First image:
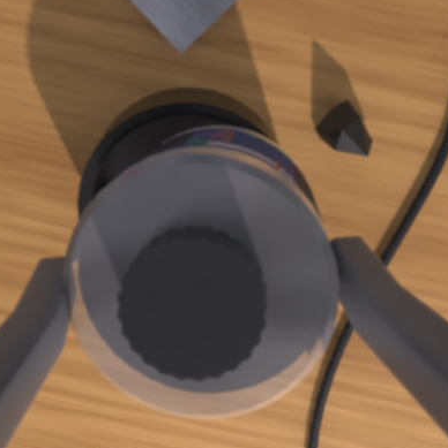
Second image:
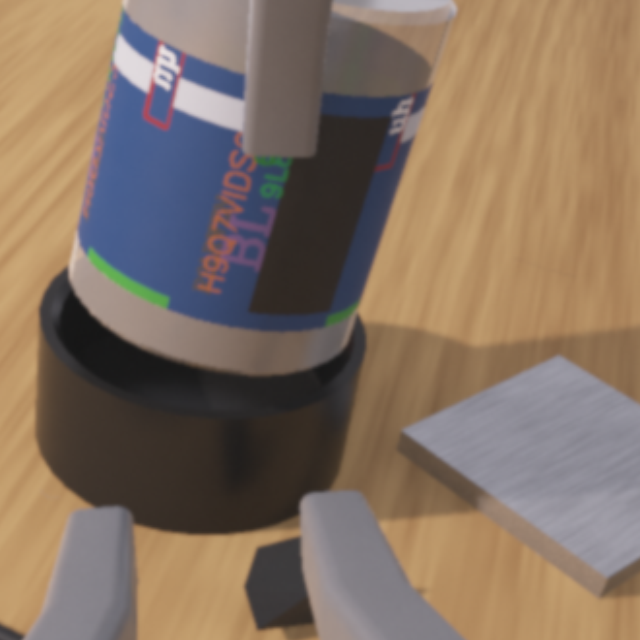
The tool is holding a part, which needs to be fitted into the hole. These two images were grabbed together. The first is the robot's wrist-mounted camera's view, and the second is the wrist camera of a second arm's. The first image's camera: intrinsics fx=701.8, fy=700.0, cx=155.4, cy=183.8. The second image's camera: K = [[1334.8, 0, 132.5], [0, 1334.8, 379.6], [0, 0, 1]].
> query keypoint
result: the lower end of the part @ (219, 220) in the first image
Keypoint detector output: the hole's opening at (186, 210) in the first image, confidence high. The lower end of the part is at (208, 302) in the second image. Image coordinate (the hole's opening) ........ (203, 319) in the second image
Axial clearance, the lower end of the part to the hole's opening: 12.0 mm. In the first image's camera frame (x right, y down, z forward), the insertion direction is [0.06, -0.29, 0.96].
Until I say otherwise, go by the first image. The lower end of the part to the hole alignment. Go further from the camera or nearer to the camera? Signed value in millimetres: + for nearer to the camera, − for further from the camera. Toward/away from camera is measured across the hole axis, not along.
-0.5
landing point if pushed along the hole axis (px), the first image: (218, 209)
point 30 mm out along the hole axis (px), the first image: (184, 240)
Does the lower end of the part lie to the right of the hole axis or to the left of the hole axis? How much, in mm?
11.6 mm right
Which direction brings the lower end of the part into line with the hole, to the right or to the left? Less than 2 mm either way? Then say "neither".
left
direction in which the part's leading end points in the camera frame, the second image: [-0.20, 0.84, 0.50]
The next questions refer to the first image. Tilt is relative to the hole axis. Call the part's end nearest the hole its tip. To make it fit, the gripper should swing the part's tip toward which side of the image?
Left
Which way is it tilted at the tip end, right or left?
right
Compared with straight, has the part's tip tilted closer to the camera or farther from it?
Farther from the camera.
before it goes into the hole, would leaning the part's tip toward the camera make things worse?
no
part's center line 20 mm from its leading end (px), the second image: (229, 225)
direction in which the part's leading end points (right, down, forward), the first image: [0.16, -0.17, 0.97]
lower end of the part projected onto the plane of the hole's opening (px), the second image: (203, 345)
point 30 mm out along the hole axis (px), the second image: (216, 209)
